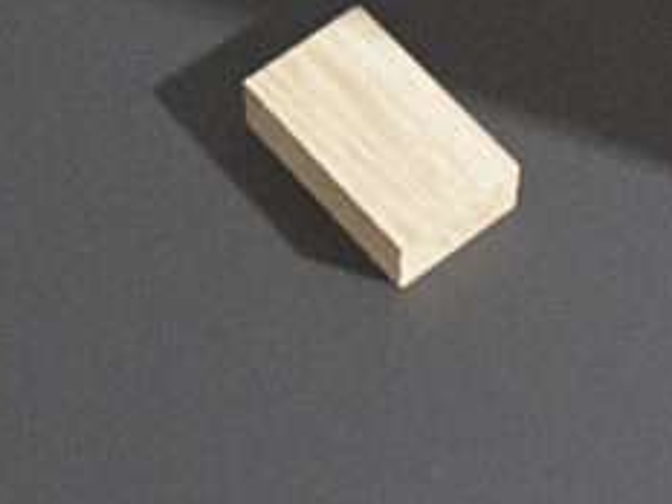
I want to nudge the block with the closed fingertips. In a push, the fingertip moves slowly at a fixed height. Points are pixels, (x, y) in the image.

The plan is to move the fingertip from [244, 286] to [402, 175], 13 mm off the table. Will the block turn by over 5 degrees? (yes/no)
yes

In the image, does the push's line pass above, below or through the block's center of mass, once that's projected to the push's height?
Below it

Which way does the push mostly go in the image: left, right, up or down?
right
